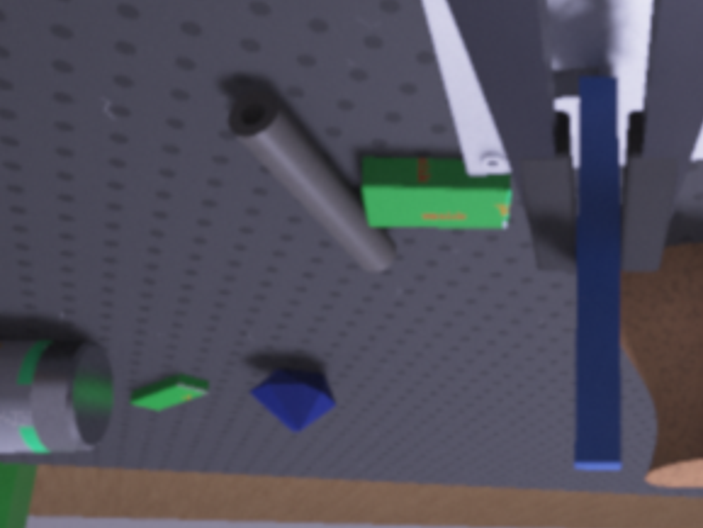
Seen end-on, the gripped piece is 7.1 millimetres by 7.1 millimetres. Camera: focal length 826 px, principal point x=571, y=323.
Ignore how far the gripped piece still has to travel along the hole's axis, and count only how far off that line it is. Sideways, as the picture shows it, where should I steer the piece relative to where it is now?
Further left
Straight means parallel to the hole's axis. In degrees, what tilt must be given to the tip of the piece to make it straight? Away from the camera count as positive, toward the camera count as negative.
+6.3°
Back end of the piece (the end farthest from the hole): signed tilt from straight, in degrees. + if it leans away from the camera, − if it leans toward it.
6.3°
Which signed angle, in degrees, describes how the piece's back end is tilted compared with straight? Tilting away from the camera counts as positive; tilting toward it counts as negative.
+6.3°
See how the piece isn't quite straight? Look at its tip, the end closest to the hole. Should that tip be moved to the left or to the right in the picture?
Left
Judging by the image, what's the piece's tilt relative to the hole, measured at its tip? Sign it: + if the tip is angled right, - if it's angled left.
4.6°
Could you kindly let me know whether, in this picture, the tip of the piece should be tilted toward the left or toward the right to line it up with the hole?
The tip should be tilted toward the left.
